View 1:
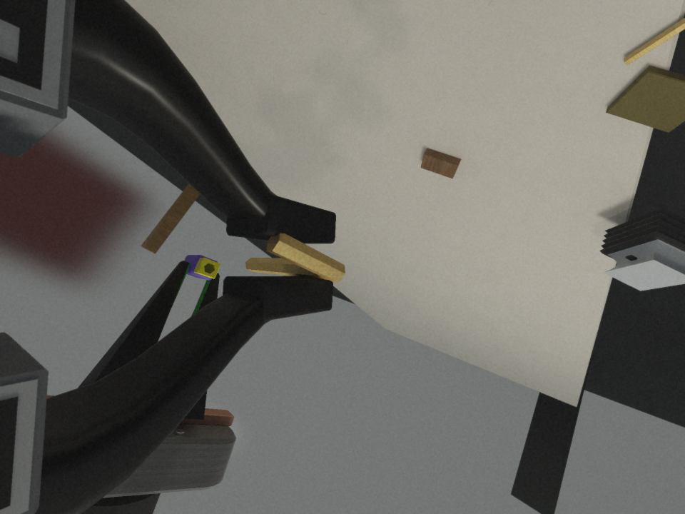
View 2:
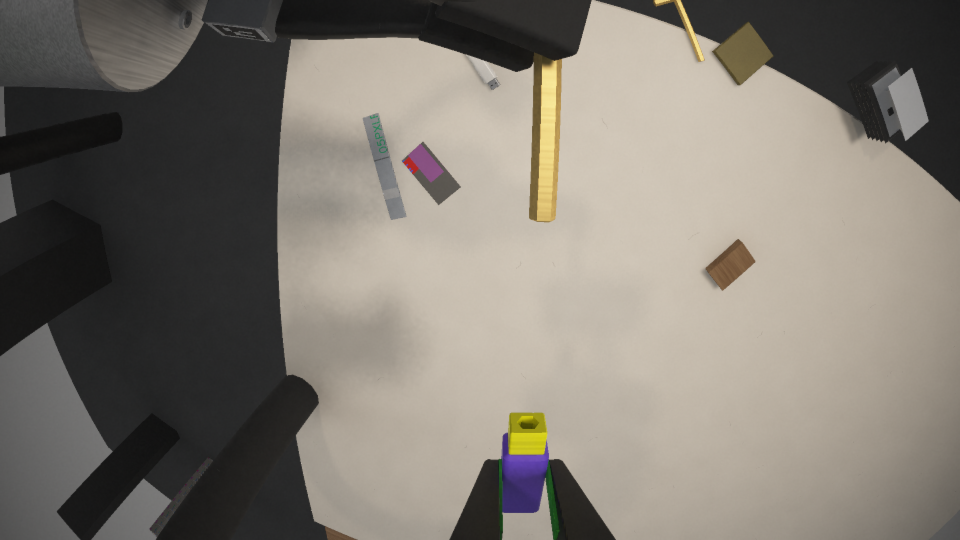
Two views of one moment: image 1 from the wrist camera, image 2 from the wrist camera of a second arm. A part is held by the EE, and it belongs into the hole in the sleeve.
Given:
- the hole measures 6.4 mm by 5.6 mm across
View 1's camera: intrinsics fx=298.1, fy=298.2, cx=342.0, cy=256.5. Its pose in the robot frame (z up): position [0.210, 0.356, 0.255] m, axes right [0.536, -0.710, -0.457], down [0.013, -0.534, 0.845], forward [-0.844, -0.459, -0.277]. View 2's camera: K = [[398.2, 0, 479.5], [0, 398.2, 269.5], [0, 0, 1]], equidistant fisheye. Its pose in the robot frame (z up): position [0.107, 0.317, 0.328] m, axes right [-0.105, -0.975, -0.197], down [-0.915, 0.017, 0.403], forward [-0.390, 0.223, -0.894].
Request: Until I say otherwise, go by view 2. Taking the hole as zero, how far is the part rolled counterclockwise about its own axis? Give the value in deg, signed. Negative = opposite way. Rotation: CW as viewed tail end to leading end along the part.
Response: 0
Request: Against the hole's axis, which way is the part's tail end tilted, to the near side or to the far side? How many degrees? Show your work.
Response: Leading end at (542, 219)
30 mm back along its center line: (547, 86)
If it were straight, that would be at (547, 86)
The difference has a component of 0.0 px to the far side
At about 0.52 px/mm, that's 0.0 / 0.52 = 0.0 mm
Its tail end leans asin(0.0 / 30) = 0° that way
So: 0°
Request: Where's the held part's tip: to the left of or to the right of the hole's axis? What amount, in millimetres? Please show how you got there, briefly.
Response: Leading end at (542, 219), hole at (528, 422)
Gap along the axis ≈ 56.0 mm
Pushed straight in, it lands at (526, 414)
Its miss has a component of 2.4 px left
Scale that way ≈ 3.53 px/mm
Offset = 2.4 / 3.53 = 0.7 mm
So: Left, 0.7 mm
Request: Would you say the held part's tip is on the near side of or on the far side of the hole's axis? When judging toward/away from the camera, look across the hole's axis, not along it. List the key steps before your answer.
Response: View 2: leading end at (542, 219), hole at (528, 422)
View 1: leading end at (251, 264), hole at (209, 268)
Let g be the gap along the axis, d the offset away from view 2's camera, and s the offset to the right in view 2
s ≈ -0.7 mm
In view 2 it looks 44.3 mm out along the axis: 0.75 g + 0.66 d = 44.3
In view 1 it looks -3.6 mm across the axis (down is positive): -0.93 d + 0.37 s = -3.6
Solving: g = 55.9 mm, d = 3.6 mm
So: Far side
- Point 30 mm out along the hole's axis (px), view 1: (227, 270)
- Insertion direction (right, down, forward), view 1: [-0.64, -0.01, 0.77]
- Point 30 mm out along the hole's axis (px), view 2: (537, 329)
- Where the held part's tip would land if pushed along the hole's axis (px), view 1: (211, 262)
